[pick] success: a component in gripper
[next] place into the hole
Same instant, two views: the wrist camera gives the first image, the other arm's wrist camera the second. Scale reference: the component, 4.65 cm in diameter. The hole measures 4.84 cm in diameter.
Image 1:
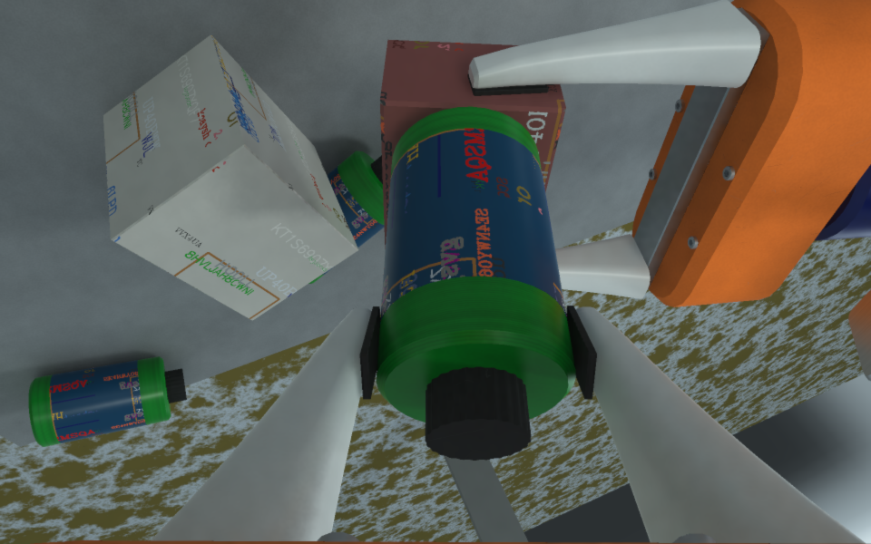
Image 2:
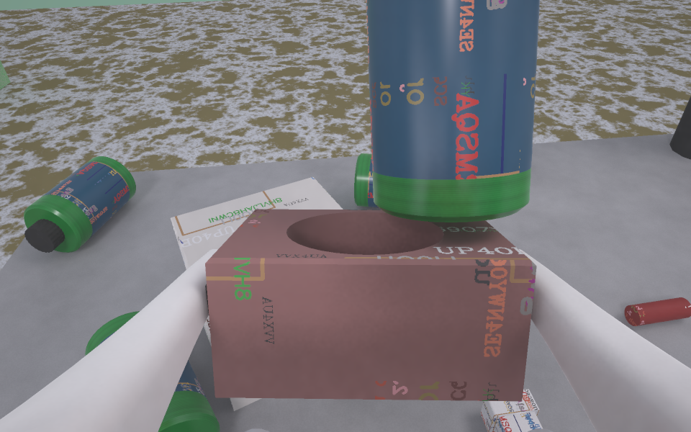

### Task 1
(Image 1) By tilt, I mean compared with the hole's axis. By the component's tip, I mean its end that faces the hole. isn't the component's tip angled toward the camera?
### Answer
yes
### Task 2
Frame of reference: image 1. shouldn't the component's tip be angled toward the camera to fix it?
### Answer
no
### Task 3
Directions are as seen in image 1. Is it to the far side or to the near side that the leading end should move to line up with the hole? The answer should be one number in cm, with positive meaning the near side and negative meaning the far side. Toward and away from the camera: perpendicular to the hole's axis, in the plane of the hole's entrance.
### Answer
-2.61
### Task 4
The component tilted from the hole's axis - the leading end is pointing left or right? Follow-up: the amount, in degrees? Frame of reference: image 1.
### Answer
0 degrees
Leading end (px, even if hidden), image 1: [464, 164]
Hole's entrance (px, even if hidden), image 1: [463, 208]
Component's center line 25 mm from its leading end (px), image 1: [467, 221]
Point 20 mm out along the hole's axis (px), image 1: [465, 248]
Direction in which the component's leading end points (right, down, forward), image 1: [0.00, -0.78, 0.62]
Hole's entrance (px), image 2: [364, 229]
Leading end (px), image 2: [448, 204]
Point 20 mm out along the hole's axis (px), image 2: [365, 165]
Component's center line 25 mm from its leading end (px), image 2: [449, 122]
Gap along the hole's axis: 0.79 cm
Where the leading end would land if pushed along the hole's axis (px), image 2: [447, 228]
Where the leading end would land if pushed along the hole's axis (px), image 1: [464, 149]
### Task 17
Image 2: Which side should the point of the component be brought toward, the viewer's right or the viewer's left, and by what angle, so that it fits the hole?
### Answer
The viewer's left, 3°
